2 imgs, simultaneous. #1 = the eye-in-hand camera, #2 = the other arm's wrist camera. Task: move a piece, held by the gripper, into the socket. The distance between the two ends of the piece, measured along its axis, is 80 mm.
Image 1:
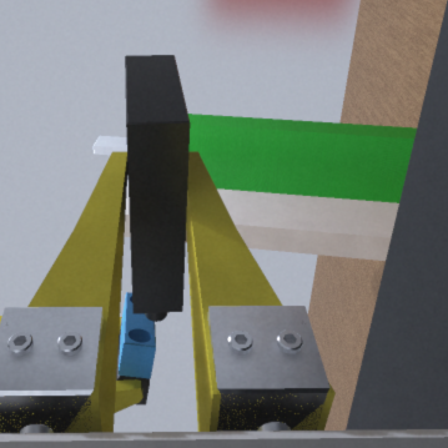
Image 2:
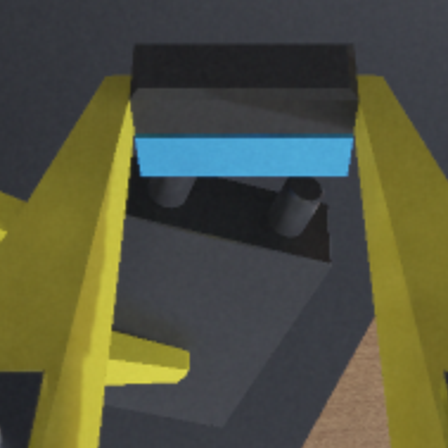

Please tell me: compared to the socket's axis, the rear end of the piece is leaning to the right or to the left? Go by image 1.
left

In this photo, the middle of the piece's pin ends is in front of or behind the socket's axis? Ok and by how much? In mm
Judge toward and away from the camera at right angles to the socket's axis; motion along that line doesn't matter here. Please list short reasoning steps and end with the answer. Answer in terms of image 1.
Image 1: tip at [154, 287], socket at [140, 316]
Image 2: tip at [245, 171], socket at [244, 150]
Let g be the gap along the axis, d the offset away from image 1's camera, and s the offset to the right in image 1
s ≈ 3.3 mm
In image 1 it looks 10.9 mm out along the axis: 0.87 g + 0.5 d = 10.9
In image 2 it looks 0.2 mm across the axis (right is positive): 1.0 d - 0.1 s = 0.2
Solving: g = 12.2 mm, d = 0.5 mm
Final answer: 0.5 mm behind

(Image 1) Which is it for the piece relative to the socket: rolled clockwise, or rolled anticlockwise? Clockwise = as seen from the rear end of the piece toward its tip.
anticlockwise

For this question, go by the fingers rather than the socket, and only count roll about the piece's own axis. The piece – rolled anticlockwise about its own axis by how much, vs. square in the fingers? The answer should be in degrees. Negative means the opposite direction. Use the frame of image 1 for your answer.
3

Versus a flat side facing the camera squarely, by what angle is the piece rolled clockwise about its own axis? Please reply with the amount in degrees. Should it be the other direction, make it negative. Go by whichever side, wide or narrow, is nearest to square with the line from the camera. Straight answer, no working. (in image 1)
-3

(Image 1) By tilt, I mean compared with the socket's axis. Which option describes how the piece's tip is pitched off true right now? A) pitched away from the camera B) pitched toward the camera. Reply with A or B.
A
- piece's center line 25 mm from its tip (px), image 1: [154, 234]
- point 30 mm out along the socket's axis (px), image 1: [152, 240]
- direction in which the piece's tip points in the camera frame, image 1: [-0.01, 0.84, 0.54]
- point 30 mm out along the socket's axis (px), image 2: [244, 233]
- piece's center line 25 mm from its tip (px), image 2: [205, 249]
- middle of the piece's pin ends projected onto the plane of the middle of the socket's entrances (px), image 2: [245, 134]
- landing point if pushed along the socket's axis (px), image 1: [149, 317]
